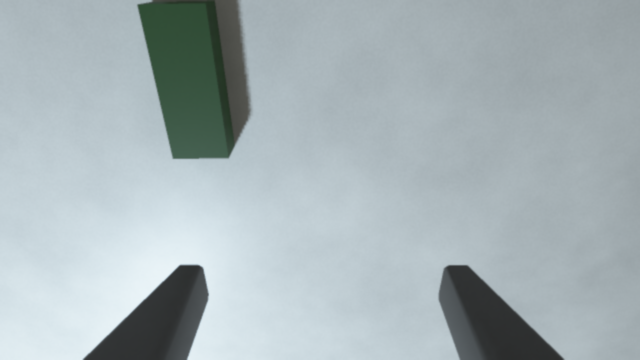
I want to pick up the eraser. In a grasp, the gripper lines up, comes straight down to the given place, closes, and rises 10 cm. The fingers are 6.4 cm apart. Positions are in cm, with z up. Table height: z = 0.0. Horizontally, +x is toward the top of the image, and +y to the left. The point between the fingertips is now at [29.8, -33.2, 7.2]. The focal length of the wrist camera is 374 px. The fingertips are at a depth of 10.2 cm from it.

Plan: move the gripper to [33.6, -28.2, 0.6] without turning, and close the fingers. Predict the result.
It's held firmly, and lifts cleanly.

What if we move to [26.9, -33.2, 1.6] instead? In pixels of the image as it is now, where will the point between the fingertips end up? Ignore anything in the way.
[323, 237]
